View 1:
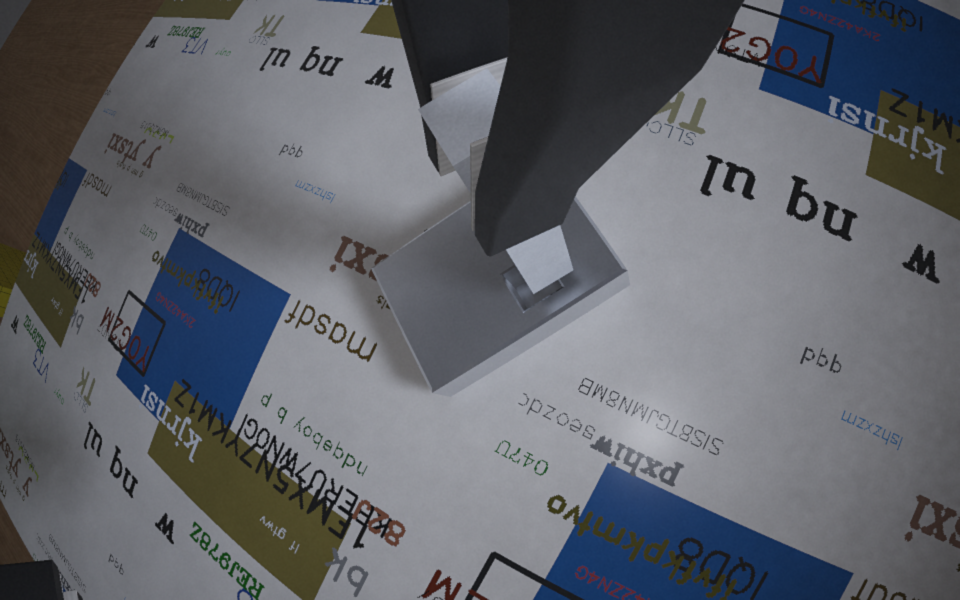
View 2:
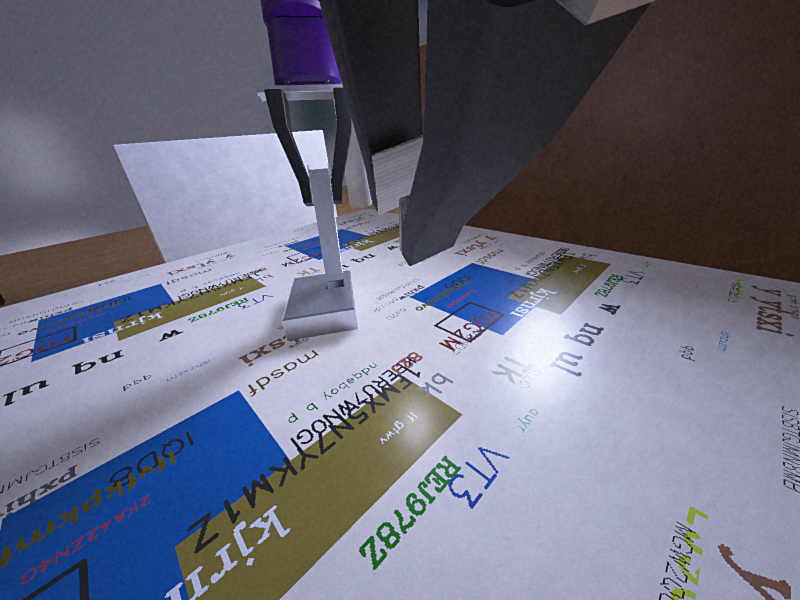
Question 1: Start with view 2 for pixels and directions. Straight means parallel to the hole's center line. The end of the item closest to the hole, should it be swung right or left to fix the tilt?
It should be swung right.

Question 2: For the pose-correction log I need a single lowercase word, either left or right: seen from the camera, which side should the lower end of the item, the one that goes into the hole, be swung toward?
right

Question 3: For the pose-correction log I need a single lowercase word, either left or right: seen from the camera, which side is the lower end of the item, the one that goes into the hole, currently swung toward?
left

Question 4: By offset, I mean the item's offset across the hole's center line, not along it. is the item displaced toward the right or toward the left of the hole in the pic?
toward the right

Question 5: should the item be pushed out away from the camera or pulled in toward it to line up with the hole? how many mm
pulled in toward the camera, 7 mm

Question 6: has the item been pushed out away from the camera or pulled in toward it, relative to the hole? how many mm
pushed out away from the camera, 7 mm

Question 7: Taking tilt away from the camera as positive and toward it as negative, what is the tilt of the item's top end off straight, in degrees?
+3°
